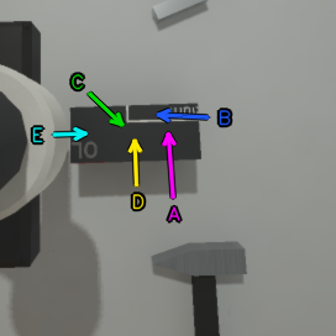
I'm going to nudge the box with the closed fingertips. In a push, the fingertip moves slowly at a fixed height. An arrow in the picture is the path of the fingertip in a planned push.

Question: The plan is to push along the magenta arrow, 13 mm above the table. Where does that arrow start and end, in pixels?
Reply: From (173, 197) to (168, 134)

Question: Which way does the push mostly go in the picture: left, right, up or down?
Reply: up

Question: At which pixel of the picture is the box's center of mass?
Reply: (133, 132)

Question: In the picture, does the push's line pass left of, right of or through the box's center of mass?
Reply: Right of it

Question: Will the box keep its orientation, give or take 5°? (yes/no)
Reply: no
